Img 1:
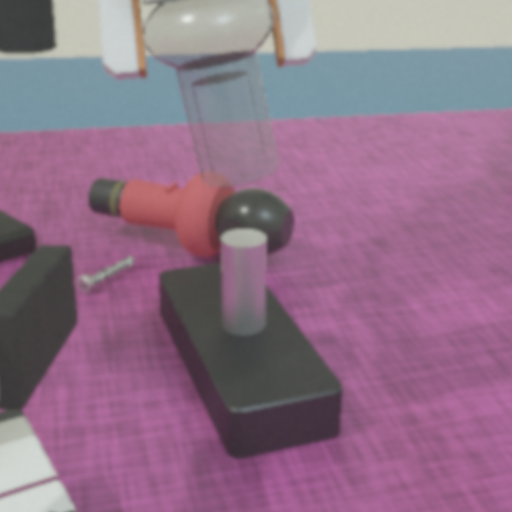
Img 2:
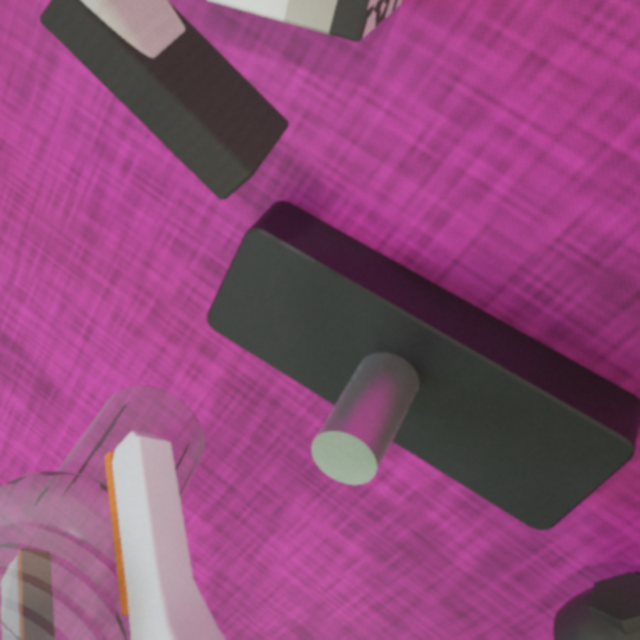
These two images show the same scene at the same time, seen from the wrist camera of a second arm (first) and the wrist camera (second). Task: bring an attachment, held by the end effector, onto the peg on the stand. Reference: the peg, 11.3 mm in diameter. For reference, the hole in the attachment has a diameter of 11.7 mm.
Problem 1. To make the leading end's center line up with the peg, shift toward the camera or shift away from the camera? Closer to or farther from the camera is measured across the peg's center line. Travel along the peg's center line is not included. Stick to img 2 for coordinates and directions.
Away
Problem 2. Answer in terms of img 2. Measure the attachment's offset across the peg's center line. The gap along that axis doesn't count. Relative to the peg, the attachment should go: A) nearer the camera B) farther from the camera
B
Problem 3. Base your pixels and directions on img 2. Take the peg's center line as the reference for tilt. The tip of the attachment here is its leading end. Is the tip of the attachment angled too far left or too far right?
Too far left
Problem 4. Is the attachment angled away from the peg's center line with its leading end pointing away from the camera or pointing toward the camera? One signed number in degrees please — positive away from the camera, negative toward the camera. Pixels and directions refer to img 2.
11
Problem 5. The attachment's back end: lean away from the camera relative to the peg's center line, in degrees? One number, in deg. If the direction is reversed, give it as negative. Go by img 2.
-11
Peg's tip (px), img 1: (243, 237)
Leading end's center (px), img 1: (241, 174)
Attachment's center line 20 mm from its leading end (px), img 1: (220, 82)
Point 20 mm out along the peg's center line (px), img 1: (244, 163)
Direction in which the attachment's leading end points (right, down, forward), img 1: [0.18, 0.92, 0.34]
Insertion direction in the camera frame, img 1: [-0.03, 0.92, 0.38]
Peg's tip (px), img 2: (343, 458)
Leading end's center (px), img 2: (152, 432)
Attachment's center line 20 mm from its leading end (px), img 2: (103, 512)
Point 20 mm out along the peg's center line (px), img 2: (299, 536)
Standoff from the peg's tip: 0.027 m
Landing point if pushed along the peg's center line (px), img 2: (228, 339)
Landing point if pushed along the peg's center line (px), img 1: (240, 288)
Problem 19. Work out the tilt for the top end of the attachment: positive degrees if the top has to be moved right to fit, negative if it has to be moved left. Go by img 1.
+12°
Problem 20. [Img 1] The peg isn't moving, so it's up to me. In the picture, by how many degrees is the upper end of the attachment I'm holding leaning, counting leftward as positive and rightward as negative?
12°
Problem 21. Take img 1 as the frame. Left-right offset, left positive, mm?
1 mm
